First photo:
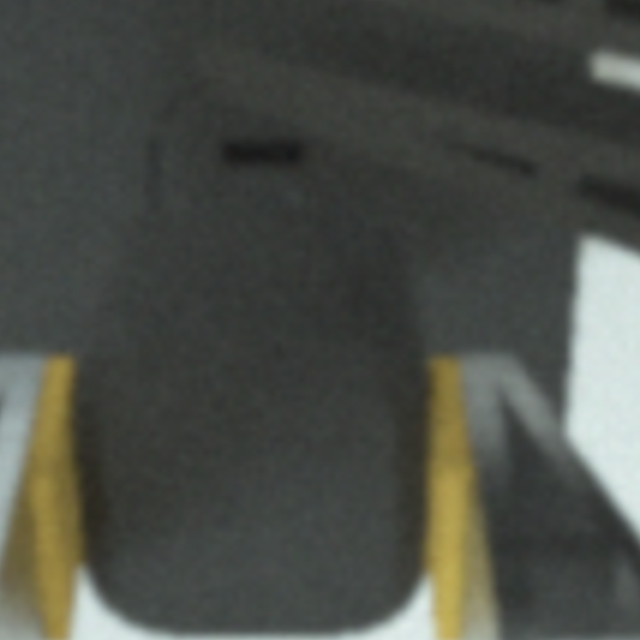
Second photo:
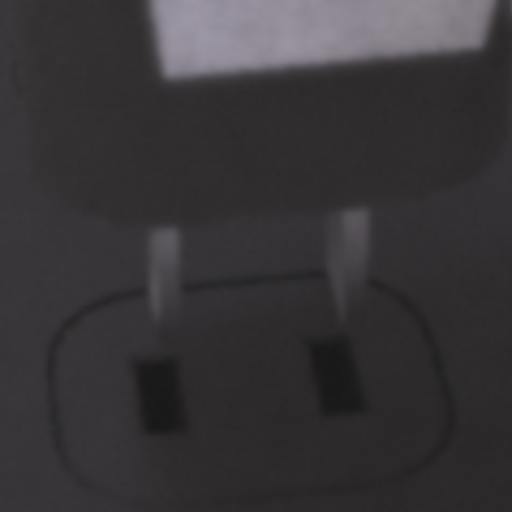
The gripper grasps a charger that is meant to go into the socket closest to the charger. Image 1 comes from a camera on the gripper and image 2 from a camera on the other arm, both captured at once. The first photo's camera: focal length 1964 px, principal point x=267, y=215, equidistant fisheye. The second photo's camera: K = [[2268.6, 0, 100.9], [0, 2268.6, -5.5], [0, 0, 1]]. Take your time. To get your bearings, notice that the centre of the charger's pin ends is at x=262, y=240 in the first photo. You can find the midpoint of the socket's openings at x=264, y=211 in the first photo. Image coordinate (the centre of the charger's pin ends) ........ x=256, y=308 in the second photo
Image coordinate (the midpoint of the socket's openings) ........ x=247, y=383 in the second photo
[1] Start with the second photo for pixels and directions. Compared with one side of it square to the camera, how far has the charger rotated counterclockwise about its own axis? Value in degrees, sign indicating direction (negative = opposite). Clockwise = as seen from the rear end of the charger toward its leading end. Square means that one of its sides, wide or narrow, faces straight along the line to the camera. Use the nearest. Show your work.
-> Across its leading end, its midline runs from x=155, y=318 to x=356, y=297
Square to the camera, that would run from x=154, y=309 to x=358, y=307
So it's rolled about 8° counterclockwise
=> 8
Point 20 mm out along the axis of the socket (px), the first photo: x=259, y=318
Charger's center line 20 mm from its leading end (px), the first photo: x=258, y=354
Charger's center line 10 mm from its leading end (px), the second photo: x=254, y=195
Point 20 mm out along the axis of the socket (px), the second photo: x=242, y=161
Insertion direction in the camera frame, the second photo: [0.05, 0.83, 0.55]
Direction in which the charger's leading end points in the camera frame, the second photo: [0.05, 0.83, 0.55]
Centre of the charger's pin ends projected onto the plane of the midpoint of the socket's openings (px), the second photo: x=257, y=382
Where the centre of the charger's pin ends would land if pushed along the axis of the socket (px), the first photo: x=264, y=204
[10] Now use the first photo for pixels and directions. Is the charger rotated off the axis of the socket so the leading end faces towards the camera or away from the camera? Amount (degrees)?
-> 0°
